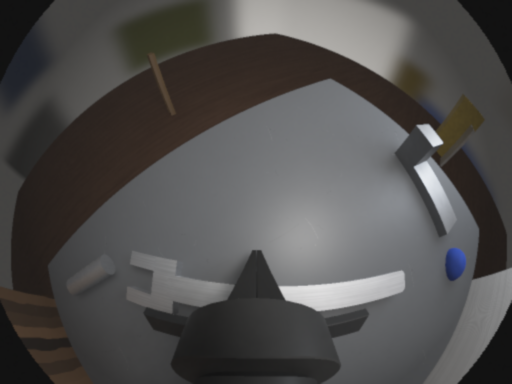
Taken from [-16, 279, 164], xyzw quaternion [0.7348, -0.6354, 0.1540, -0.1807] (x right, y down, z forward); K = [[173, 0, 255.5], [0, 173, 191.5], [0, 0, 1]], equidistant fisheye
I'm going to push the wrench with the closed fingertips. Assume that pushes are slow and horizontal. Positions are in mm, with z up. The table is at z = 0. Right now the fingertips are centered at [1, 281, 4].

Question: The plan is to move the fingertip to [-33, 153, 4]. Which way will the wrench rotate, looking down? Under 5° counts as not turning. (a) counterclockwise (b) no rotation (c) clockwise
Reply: c
